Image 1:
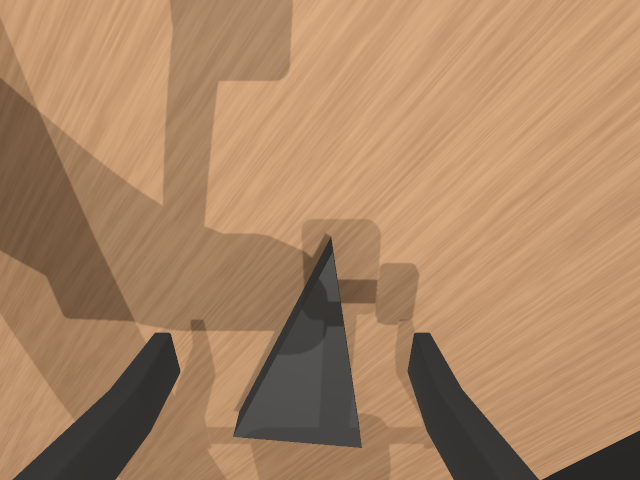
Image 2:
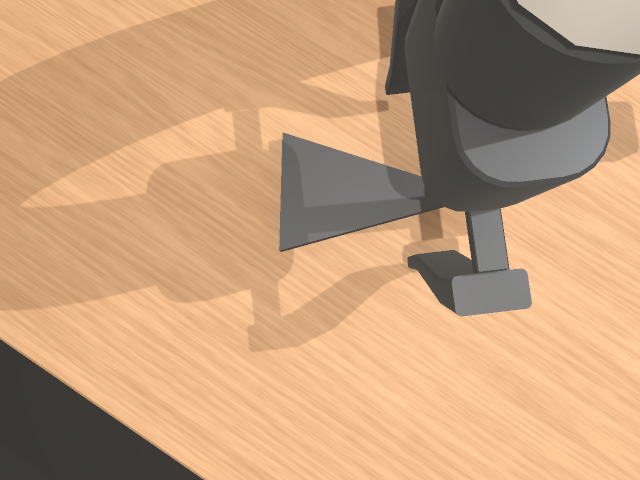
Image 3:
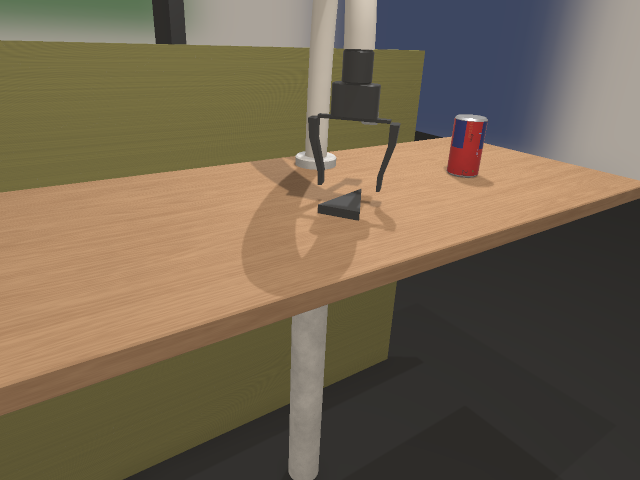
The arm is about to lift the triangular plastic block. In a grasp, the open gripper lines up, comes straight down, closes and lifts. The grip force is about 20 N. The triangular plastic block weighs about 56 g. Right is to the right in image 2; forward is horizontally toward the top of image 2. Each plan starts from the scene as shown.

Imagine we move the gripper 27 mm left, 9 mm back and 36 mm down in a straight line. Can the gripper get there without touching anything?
No.

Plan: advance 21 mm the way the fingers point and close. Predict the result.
It's held firmly, and lifts cleanly.

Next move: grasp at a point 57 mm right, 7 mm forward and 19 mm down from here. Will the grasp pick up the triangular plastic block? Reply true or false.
false

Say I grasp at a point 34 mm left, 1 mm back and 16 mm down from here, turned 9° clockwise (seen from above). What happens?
It's held firmly, and lifts cleanly.

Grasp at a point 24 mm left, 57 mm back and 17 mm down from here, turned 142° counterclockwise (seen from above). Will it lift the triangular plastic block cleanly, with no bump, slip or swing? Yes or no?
No

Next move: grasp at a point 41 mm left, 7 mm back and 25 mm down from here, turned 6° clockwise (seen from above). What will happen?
It's held firmly, and lifts cleanly.

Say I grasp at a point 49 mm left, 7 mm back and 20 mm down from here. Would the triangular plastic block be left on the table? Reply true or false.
false

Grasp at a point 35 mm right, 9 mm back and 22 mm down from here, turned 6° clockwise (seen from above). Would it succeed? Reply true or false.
true
